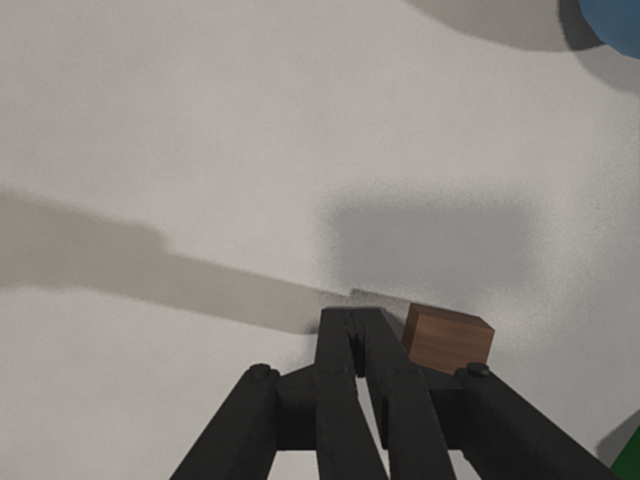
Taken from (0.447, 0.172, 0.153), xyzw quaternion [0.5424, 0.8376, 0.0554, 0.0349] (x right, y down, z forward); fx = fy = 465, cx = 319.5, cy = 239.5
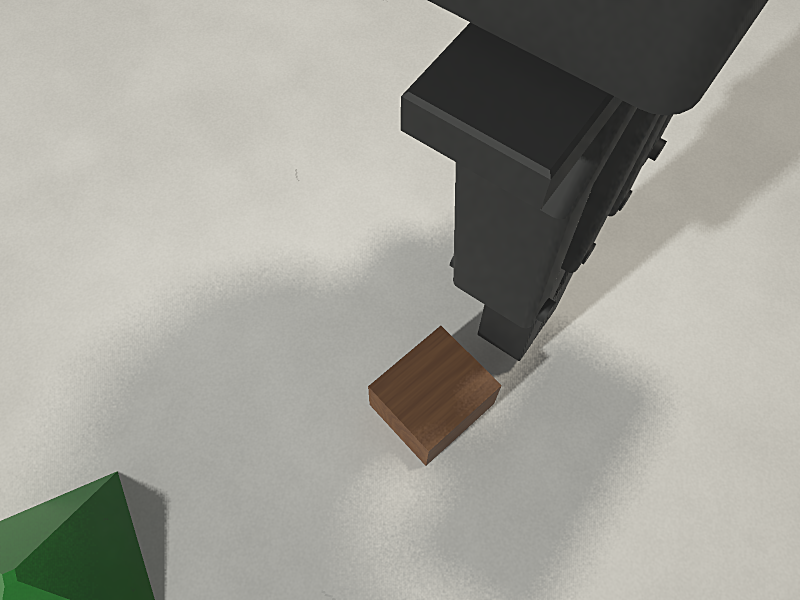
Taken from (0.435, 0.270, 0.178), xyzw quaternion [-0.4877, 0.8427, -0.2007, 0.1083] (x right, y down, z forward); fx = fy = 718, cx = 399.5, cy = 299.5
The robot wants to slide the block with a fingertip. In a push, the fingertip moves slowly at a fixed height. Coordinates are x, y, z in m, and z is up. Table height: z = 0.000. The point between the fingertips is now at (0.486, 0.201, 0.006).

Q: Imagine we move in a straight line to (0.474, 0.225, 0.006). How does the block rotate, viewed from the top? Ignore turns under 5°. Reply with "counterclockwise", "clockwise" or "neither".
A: clockwise
